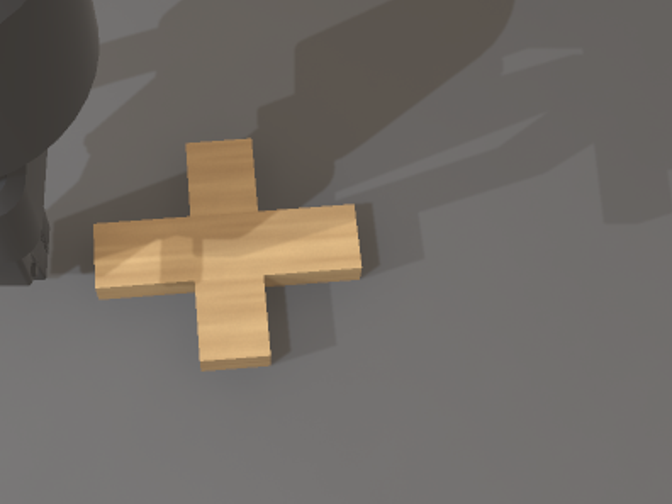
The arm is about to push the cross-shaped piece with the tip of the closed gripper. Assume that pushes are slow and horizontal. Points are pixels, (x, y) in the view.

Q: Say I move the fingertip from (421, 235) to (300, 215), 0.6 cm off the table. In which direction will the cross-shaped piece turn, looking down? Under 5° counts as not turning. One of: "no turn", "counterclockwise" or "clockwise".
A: counterclockwise

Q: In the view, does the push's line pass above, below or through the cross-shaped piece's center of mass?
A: Above it

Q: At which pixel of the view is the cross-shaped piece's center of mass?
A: (226, 251)

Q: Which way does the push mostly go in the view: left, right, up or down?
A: left
